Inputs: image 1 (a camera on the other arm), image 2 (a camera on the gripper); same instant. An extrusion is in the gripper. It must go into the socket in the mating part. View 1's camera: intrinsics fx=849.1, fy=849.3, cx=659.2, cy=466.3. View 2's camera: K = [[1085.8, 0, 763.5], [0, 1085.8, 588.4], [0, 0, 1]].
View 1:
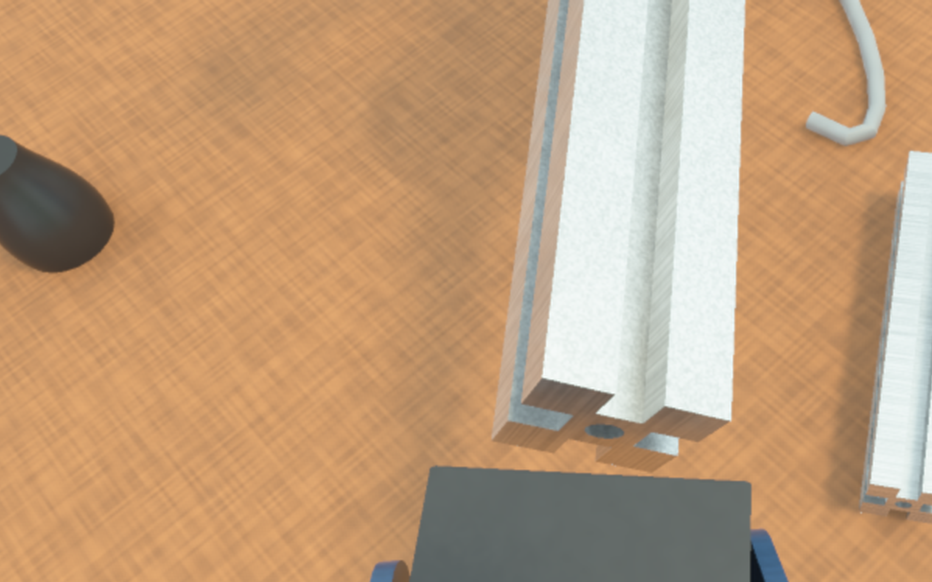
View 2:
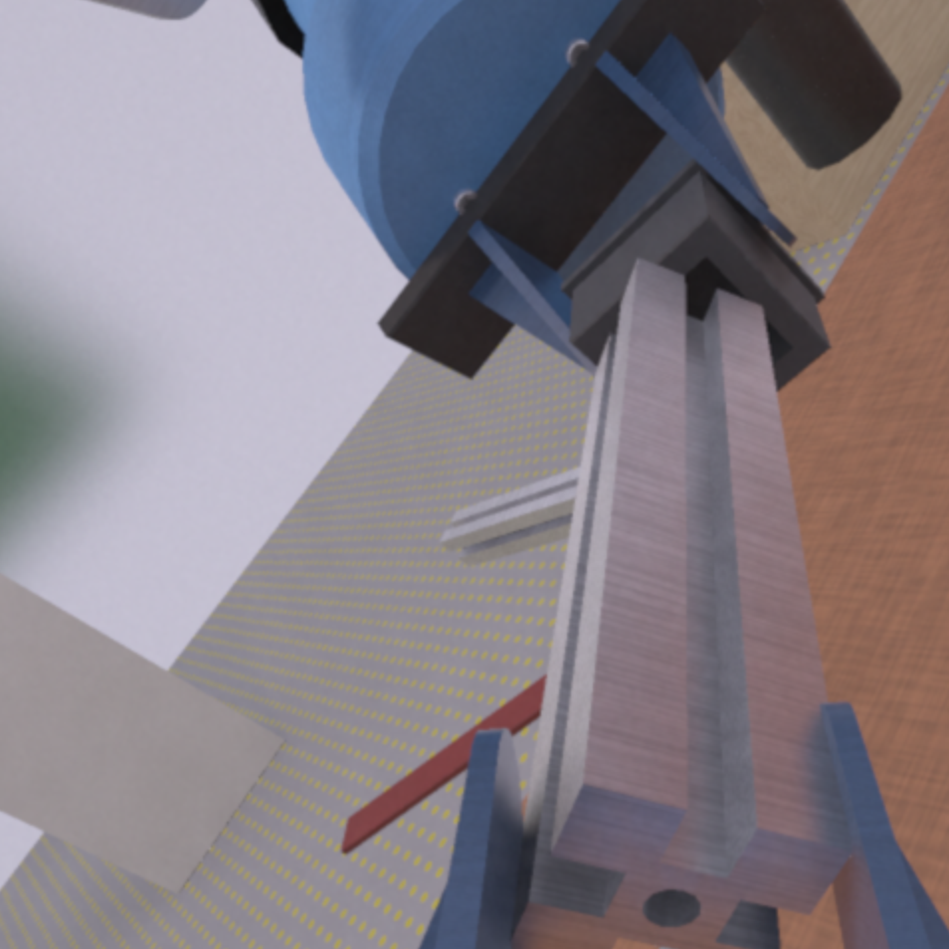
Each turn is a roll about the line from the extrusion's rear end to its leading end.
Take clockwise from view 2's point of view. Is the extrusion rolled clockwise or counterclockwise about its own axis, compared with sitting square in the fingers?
clockwise
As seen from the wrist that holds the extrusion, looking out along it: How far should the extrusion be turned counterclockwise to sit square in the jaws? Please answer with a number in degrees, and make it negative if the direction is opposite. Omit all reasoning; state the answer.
23
